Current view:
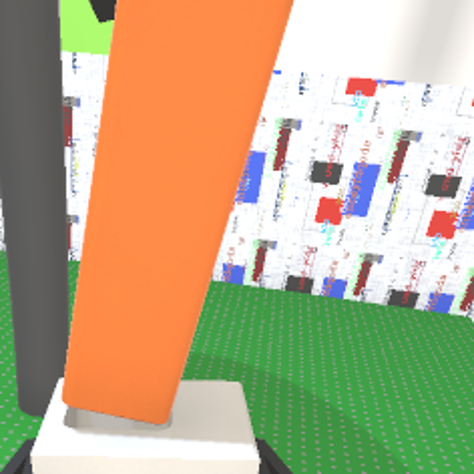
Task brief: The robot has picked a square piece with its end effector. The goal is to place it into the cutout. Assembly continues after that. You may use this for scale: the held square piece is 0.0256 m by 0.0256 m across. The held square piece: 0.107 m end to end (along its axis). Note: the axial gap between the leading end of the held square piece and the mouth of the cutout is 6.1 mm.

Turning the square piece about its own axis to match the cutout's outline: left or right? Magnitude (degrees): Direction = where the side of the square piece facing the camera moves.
0 degrees
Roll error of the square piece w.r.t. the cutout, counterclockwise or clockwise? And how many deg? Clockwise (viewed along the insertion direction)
0 degrees
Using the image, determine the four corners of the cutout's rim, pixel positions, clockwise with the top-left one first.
(75, 381), (171, 383), (171, 430), (60, 428)
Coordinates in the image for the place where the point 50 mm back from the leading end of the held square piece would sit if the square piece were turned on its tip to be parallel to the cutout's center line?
(114, 156)
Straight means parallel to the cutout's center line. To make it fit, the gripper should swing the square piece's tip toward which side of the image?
Right
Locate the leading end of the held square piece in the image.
(118, 388)
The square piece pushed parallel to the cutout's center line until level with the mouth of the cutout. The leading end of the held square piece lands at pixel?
(118, 410)
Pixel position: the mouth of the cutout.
(119, 404)
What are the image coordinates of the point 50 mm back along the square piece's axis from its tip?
(166, 168)
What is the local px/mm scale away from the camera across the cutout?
1.8
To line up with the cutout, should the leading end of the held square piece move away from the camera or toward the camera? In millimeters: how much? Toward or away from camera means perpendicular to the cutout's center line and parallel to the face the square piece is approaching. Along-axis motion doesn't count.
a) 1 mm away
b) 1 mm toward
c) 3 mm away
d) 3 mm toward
c
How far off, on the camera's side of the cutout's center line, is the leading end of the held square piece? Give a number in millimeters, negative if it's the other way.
3
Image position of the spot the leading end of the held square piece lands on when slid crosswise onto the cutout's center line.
(119, 382)
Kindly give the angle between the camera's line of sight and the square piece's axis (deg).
57 degrees
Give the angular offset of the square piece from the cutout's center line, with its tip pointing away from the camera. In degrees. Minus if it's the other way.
8
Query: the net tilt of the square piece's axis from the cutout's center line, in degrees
14 degrees
